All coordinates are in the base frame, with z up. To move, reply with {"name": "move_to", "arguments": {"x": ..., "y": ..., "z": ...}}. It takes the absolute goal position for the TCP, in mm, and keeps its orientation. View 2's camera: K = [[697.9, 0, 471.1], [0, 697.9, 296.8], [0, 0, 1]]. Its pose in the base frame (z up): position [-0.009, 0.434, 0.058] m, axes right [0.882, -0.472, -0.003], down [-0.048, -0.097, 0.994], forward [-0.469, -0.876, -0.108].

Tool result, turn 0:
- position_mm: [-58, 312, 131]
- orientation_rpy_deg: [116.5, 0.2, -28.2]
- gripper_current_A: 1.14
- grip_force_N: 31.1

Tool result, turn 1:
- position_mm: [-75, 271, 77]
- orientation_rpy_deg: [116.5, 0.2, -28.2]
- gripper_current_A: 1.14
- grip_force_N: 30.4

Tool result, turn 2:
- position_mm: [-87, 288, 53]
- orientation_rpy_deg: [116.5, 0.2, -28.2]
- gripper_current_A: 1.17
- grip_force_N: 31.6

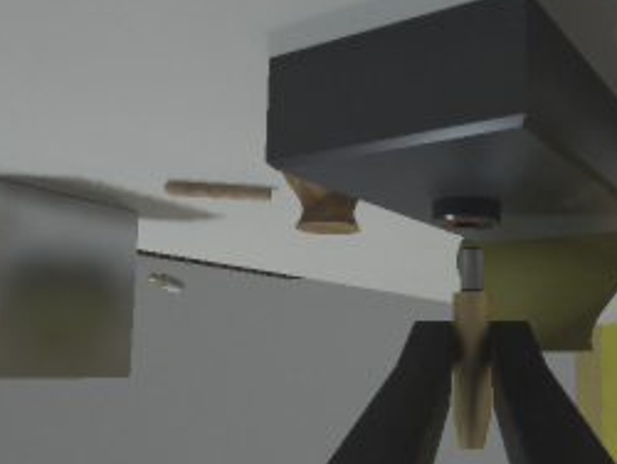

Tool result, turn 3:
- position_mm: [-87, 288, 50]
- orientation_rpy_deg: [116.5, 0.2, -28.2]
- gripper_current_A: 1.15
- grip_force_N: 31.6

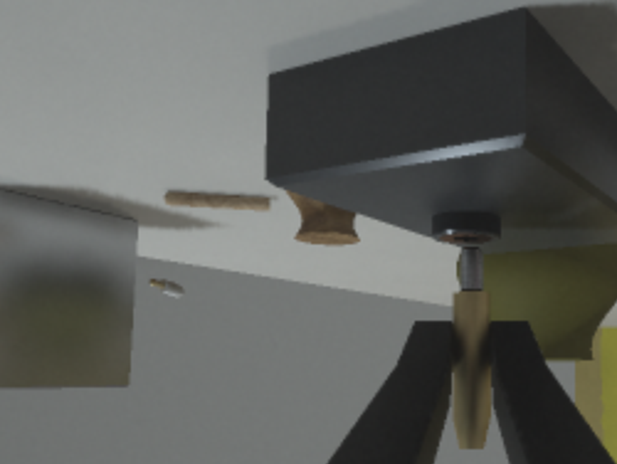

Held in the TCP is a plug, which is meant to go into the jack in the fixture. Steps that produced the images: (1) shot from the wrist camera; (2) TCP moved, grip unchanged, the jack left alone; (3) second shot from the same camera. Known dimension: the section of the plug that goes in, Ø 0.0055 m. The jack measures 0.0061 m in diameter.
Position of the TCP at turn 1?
[-75, 271, 77]
